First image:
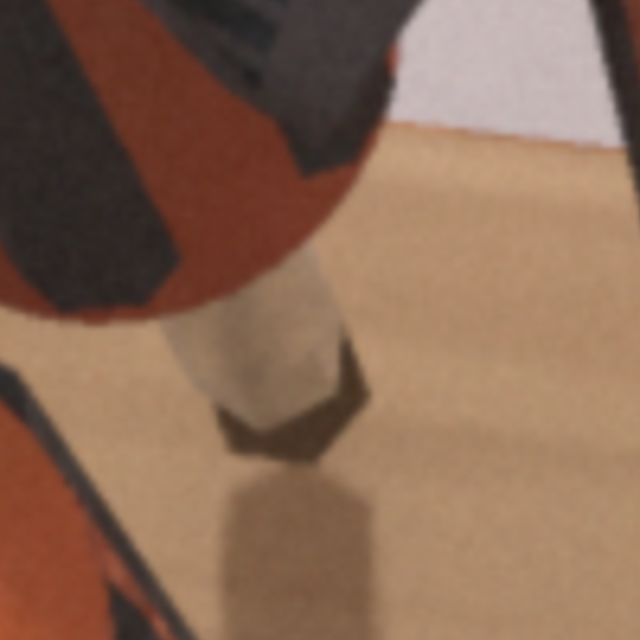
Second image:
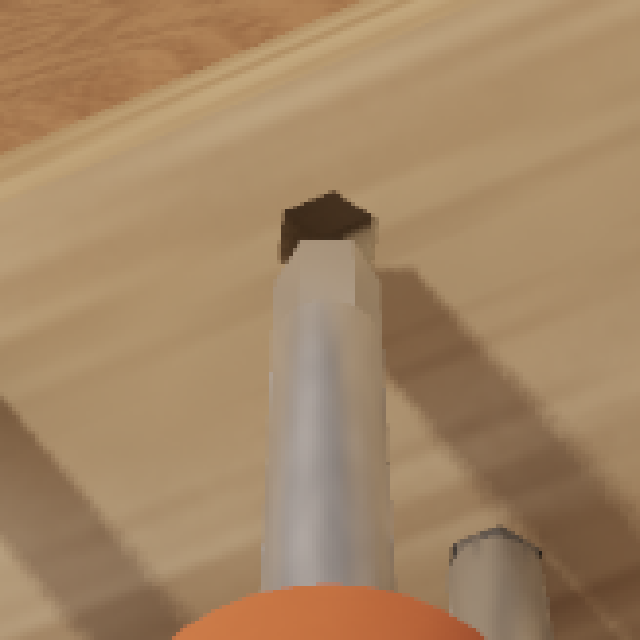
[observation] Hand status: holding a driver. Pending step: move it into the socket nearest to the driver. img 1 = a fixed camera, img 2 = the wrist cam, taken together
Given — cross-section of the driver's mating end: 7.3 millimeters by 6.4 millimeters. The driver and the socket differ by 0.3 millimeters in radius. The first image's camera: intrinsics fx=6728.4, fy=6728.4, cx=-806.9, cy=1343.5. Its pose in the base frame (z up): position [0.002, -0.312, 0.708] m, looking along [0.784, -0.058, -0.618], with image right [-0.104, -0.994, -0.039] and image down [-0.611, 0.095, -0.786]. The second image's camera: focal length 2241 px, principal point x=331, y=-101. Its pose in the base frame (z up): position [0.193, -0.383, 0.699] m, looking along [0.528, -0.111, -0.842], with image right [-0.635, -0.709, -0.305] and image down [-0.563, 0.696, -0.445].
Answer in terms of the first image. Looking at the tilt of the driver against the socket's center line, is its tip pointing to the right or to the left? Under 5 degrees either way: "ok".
ok
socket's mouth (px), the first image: x=285, y=386
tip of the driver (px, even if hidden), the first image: x=269, y=353
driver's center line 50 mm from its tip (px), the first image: x=120, y=56
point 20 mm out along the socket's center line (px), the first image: x=234, y=284
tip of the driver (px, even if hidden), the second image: x=327, y=279
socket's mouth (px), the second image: x=328, y=240
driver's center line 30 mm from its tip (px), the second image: x=327, y=521
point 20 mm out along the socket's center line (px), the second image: x=328, y=379
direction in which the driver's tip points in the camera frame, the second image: [0.00, -0.30, 0.95]
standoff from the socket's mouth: 6 mm
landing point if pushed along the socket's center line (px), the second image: x=326, y=239
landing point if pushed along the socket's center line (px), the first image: x=285, y=384
